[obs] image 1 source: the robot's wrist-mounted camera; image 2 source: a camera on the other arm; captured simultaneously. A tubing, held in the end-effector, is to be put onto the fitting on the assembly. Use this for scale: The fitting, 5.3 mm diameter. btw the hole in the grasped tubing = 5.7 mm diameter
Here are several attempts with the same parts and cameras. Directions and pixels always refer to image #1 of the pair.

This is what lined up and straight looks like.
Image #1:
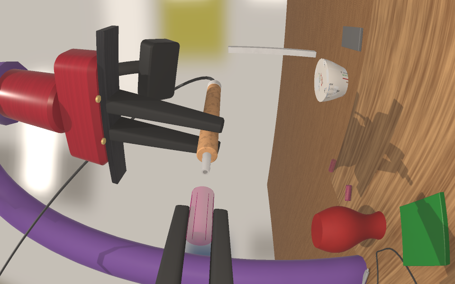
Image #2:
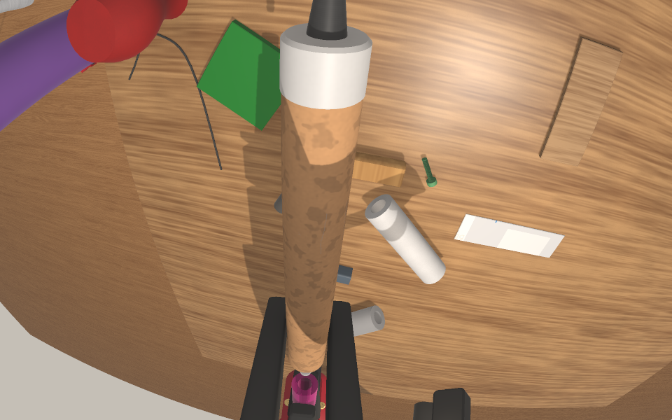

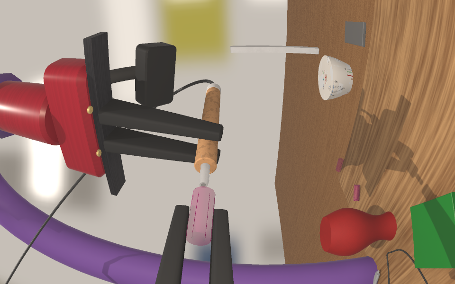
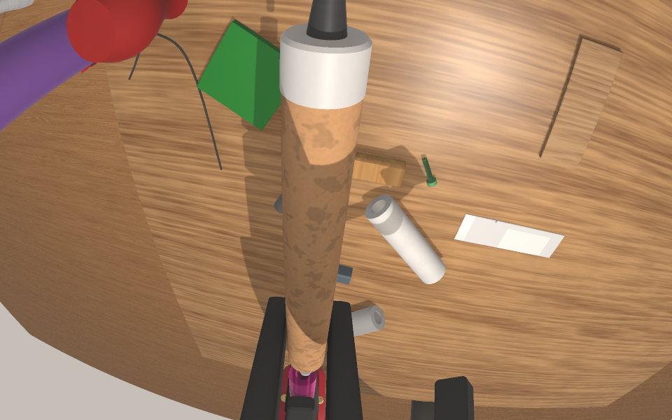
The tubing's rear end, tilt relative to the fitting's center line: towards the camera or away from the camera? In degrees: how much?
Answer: 0.2° away
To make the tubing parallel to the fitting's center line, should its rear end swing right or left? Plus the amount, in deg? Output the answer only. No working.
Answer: 1.6° right
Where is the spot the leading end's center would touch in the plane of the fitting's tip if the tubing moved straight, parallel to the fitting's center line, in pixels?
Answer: [204, 186]

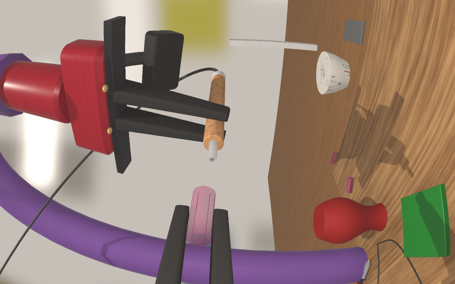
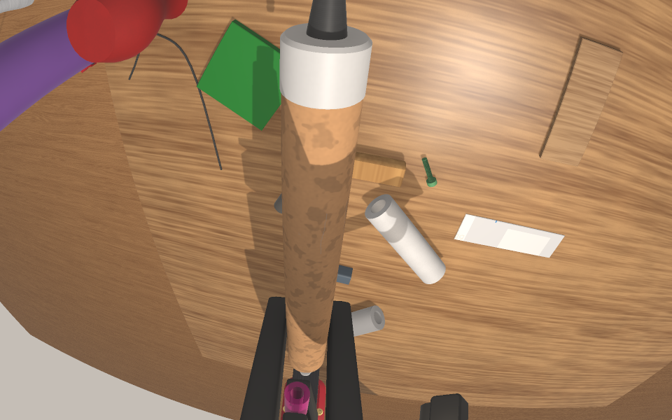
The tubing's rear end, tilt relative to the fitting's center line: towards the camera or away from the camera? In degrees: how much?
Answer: 1.3° away
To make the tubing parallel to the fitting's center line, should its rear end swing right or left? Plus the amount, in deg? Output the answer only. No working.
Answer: 1.8° right
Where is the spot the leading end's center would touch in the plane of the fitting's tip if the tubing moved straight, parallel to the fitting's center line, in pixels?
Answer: [207, 163]

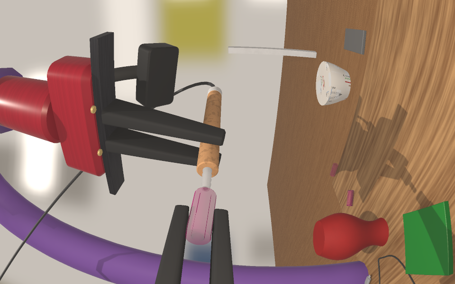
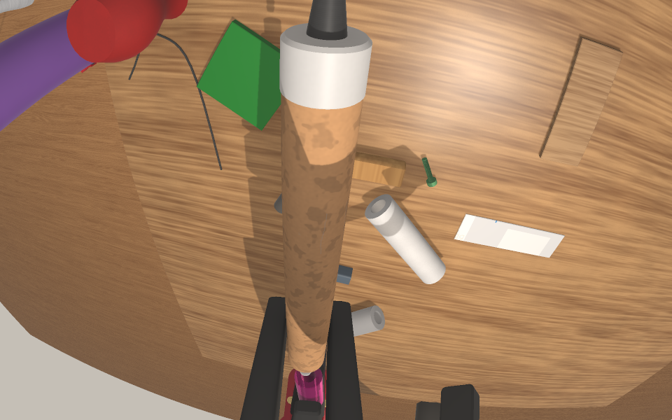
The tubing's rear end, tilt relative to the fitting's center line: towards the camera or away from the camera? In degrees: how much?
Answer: 4.6° towards
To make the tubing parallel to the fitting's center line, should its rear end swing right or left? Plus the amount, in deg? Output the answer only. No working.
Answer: 3.7° right
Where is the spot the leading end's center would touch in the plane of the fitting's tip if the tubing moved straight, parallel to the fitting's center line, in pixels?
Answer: [206, 187]

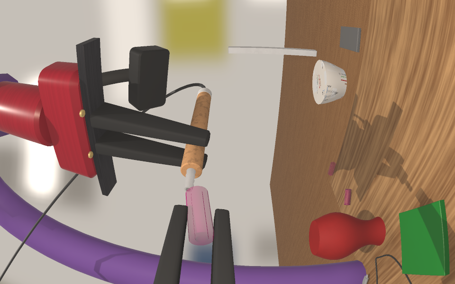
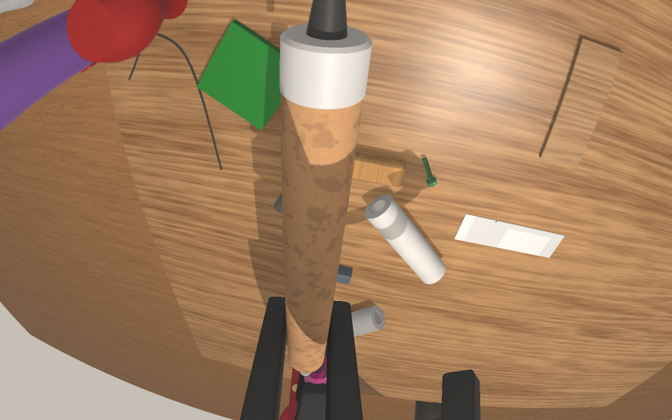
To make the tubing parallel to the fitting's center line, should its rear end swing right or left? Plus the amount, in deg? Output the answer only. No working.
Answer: 9.6° left
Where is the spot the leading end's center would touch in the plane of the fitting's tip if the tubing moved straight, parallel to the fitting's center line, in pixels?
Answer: [197, 184]

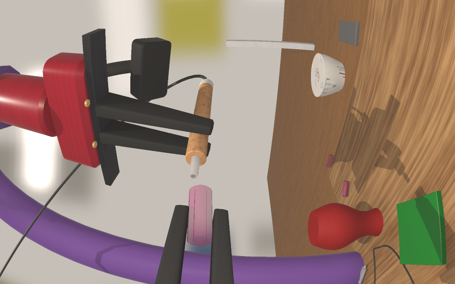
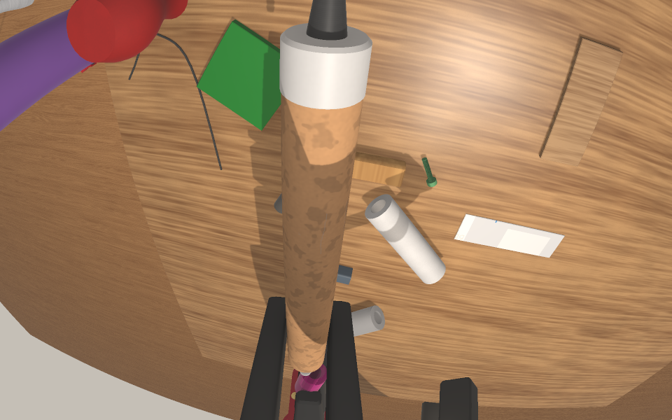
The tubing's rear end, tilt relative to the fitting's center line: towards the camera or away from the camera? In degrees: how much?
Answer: 6.9° away
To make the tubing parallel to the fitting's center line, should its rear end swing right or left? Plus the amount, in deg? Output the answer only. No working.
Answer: 3.5° left
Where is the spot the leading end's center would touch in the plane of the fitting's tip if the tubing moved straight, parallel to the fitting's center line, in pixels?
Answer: [202, 172]
